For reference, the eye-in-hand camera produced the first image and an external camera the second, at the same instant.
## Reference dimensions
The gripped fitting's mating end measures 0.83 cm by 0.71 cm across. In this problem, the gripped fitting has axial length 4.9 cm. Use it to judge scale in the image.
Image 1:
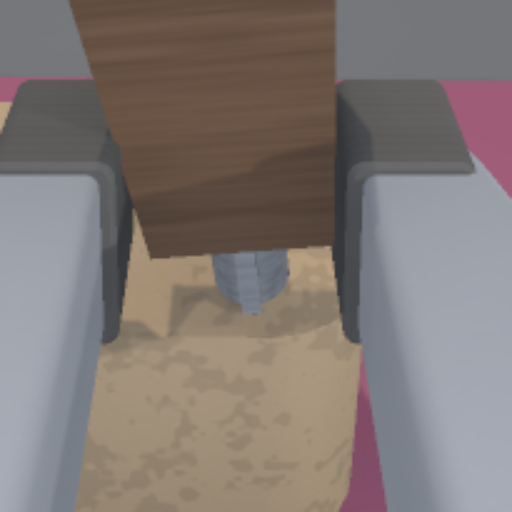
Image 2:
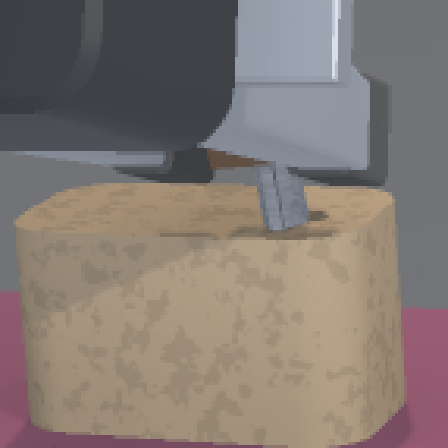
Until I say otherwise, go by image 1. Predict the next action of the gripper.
Tilt the gripped fitting's rear end 6° right and 4° away from the camera, pivoting on its tip. Shift the gripped fitting 7.5 mm away from the camera. Then slide it straight in.
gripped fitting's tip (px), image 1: (252,276)
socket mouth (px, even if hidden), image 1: (255,228)
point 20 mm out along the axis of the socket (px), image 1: (257,72)
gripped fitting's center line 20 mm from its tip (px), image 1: (231,130)
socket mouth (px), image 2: (304,216)
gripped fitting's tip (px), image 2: (287,222)
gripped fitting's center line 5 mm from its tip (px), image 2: (281,191)
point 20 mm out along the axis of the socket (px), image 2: (296,91)
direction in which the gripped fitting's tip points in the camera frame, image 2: [0.21, 0.96, 0.18]
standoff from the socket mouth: 1.0 mm
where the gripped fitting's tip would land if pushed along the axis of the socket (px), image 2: (287,228)
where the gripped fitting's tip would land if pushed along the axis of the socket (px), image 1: (252,283)
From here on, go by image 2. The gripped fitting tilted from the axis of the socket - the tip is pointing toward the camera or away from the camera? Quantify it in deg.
2° away
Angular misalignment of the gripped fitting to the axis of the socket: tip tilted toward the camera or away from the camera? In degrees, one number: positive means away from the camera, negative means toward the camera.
+2
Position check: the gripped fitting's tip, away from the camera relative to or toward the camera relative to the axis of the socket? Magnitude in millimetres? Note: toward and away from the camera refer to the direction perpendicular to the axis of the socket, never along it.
6.9 mm toward
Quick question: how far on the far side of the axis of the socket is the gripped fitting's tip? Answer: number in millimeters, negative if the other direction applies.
-6.9
